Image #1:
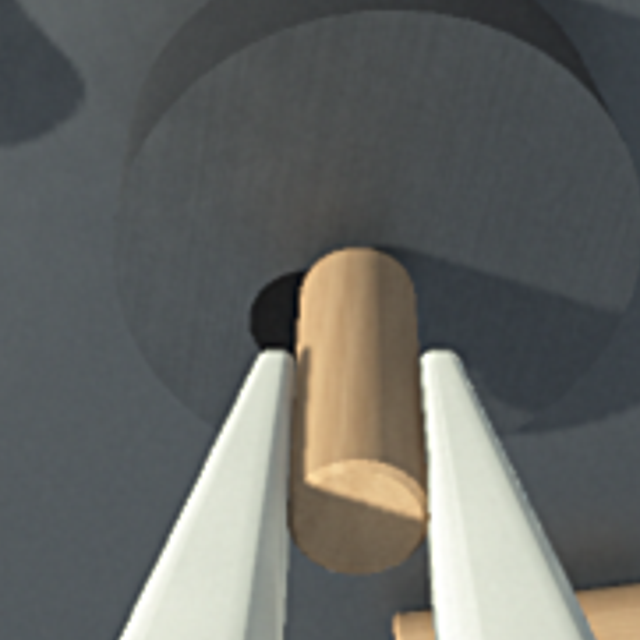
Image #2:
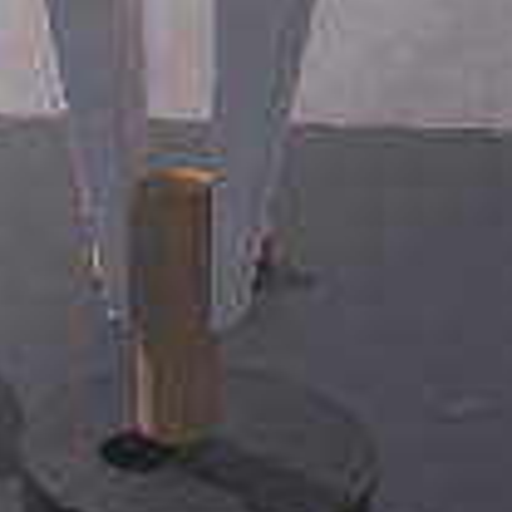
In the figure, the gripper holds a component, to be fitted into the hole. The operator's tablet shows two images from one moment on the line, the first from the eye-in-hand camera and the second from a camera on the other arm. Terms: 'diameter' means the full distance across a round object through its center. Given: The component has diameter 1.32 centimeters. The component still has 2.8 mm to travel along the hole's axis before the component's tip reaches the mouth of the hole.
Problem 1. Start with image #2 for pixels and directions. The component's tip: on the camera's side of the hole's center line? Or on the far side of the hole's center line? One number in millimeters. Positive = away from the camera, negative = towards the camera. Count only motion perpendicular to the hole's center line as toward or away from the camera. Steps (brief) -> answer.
Image #2: tip at (180, 430), hole at (138, 451)
Image #1: tip at (358, 296), hole at (307, 320)
Let g be the gap along the axis, d the offset away from image #2's camera, and s the offset to the right in image #2
s ≈ 7.0 mm
In image #2 it looks 3.8 mm out along the axis: 0.87 g + 0.5 d - 0.01 s = 3.8
In image #1 it looks -2.3 mm out along the axis: 0.56 g - 0.81 d - 0.2 s = -2.3
Solving: g = 2.7 mm, d = 3.0 mm
Answer: +3.0

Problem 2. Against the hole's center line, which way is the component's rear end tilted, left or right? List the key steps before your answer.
Tip at (180, 430)
30 mm back along its center line: (179, 258)
If it were straight, that would be at (189, 264)
The difference has a component of 9.6 px left
At about 6.27 px/mm, that's 9.6 / 6.27 = 1.5 mm
Its rear end leans asin(1.5 / 30) = 3° that way, so its tip points right
Answer: Left

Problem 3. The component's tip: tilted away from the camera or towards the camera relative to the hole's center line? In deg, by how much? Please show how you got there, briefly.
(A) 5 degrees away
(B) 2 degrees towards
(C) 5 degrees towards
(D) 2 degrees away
Tip at (180, 430)
30 mm back along its center line: (179, 258)
If it were straight, that would be at (189, 264)
The difference has a component of 6.4 px away from the camera
At about 2.48 px/mm, that's 6.4 / 2.48 = 2.6 mm
Its rear end leans asin(2.6 / 30) = 5° that way, so its tip points towards the camera
Answer: C

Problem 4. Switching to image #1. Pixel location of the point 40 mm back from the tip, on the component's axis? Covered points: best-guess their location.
(358, 506)

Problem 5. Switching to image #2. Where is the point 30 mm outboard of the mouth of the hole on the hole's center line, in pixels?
(144, 286)

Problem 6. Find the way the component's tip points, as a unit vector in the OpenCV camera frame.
[0.01, 0.85, 0.52]

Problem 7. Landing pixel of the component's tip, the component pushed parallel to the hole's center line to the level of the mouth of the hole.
(179, 445)

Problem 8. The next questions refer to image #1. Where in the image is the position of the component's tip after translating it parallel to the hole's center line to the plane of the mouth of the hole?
(356, 283)

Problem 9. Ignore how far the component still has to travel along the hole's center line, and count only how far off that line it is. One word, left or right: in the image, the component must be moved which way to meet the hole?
left

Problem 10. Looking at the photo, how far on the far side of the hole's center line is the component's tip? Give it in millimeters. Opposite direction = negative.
-4.4

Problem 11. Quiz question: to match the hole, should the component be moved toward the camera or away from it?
Away from it
